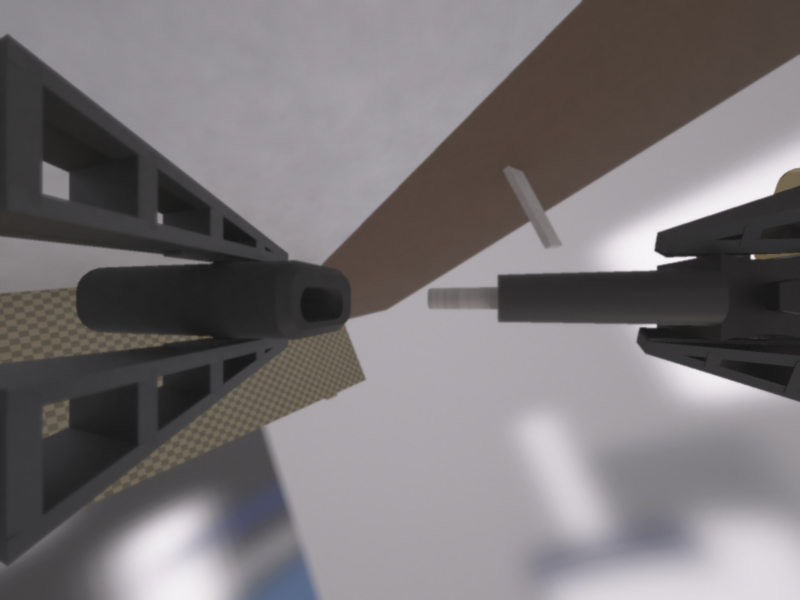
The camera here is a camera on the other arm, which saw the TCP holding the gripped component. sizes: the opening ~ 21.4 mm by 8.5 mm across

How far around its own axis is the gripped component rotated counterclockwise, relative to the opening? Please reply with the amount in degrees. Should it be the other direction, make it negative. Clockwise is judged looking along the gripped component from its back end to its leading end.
1
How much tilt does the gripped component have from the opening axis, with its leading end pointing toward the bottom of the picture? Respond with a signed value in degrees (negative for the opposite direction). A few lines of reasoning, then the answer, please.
Leading end at [433, 298]
50 mm back along its center line: [634, 297]
If it were straight, that would be at [630, 298]
The difference has a component of 1.0 px toward the top of the picture
At about 4.01 px/mm, that's 1.0 / 4.01 = 0.2 mm
Its back end leans asin(0.2 / 50) = 0° that way
=> 0
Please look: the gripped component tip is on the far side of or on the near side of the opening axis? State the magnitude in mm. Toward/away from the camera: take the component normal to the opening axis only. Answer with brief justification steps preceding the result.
Leading end at [433, 298], opening at [324, 304]
Gap along the axis ≈ 24.4 mm
Pushed straight in, it lands at [356, 298]
Its miss has a component of 31.7 px to the far side
Scale that way ≈ 1.55 px/mm
Offset = 31.7 / 1.55 = 20.5 mm
=> 20.5 mm to the far side
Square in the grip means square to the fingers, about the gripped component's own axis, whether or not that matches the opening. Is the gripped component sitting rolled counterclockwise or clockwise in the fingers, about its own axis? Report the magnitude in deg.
22 deg clockwise
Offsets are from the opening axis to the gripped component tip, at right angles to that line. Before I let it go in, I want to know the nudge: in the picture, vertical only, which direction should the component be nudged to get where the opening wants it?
Down
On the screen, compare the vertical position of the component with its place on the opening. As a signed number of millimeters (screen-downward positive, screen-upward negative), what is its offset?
-1.5 mm
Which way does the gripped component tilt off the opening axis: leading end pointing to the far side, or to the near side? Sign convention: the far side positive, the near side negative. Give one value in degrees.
2
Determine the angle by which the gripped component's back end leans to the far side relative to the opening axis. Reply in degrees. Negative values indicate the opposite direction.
-2
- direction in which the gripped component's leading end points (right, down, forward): [-0.96, 0.01, 0.30]
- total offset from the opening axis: 20.6 mm
